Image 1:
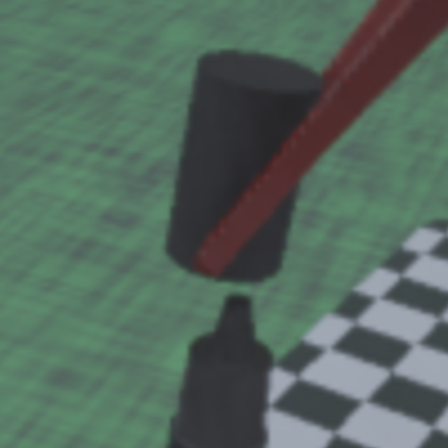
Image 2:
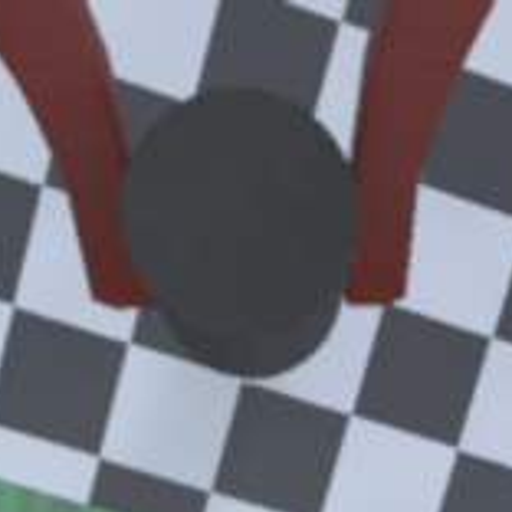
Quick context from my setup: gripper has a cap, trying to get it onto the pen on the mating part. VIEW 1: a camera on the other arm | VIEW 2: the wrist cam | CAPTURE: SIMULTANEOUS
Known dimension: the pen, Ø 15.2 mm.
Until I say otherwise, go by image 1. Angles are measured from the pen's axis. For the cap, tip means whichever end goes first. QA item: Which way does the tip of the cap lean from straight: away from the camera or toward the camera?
The tip leans 3° toward the camera.

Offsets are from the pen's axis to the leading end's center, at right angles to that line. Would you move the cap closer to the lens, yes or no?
Yes

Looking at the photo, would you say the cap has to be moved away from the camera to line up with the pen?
No

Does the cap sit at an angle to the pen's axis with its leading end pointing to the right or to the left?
left
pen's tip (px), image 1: (239, 300)
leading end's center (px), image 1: (222, 257)
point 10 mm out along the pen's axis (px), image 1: (248, 242)
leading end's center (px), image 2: (250, 283)
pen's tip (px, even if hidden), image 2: (268, 251)
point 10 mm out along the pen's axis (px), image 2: (272, 235)
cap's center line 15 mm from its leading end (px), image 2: (246, 252)
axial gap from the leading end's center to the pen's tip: 5.7 mm
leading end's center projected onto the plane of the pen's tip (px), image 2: (248, 290)
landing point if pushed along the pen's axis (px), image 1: (217, 290)
